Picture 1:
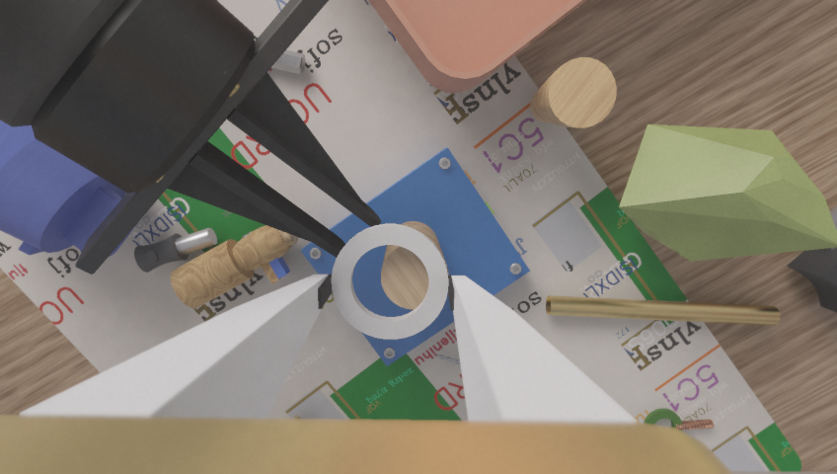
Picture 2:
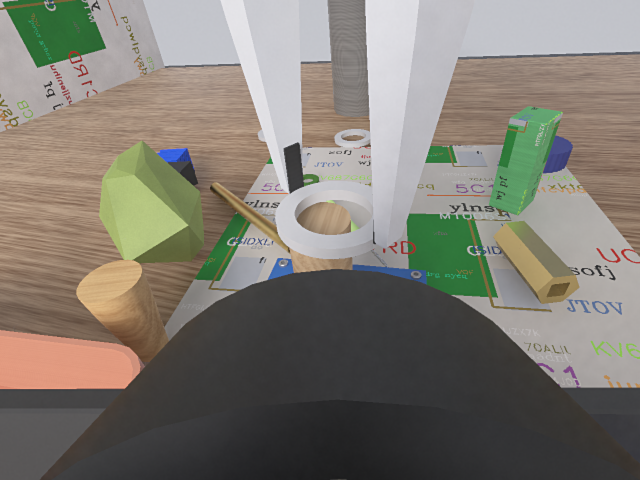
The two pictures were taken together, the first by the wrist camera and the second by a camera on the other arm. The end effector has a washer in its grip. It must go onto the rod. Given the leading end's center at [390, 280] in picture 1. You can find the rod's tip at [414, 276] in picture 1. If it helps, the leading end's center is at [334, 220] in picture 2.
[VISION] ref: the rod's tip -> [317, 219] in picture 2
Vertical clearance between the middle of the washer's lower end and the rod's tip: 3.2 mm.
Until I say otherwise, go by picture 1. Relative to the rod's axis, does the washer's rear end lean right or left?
Left
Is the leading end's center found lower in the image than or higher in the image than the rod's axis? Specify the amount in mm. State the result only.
Lower, 0.5 mm
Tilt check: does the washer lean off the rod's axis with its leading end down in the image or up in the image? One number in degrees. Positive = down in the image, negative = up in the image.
0
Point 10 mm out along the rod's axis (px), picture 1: [415, 283]
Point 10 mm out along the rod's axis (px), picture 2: [315, 197]
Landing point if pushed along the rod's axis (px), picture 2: [334, 227]
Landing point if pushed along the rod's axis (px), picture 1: [390, 278]
